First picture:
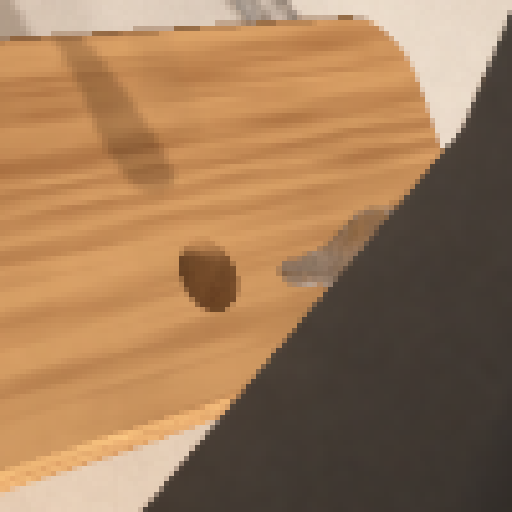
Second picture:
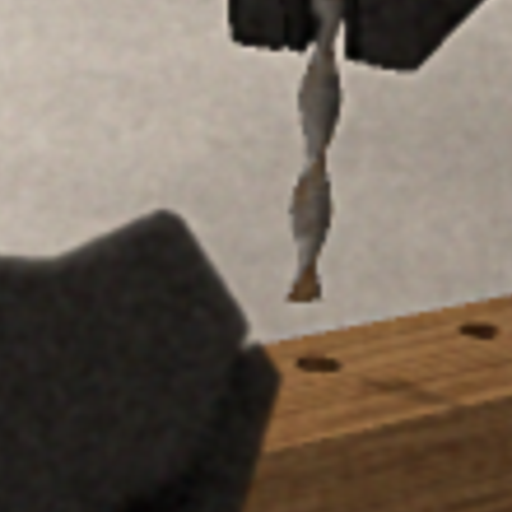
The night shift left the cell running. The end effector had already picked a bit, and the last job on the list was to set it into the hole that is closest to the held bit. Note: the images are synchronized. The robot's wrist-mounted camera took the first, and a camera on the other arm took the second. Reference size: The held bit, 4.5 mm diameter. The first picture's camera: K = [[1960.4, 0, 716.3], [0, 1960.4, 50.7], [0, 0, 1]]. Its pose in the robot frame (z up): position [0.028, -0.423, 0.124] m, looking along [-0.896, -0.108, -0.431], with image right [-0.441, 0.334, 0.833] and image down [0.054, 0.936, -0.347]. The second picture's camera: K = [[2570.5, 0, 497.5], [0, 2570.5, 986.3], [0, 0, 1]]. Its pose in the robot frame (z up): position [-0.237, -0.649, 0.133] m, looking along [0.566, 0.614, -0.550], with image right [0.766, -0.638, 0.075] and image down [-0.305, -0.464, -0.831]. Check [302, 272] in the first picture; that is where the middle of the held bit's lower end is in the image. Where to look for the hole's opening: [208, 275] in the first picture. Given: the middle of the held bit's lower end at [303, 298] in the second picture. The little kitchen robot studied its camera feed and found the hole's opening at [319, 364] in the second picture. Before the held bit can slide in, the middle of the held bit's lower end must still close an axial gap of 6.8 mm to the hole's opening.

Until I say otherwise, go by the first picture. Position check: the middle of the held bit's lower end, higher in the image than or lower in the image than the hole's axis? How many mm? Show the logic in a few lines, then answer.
Leading end at [302, 272], hole at [208, 275]
Gap along the axis ≈ 6.8 mm
Pushed straight in, it lands at [227, 302]
Its miss has a component of 32.2 px down in the image
Scale that way ≈ 14.98 px/mm
Offset = 32.2 / 14.98 = 2.1 mm
Answer: lower, 2.1 mm
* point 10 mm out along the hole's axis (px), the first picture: [320, 229]
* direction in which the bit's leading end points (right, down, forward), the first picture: [-0.81, 0.35, 0.48]
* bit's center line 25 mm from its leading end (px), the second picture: [322, 58]
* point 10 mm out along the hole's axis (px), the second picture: [322, 274]
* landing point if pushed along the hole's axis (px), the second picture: [301, 360]
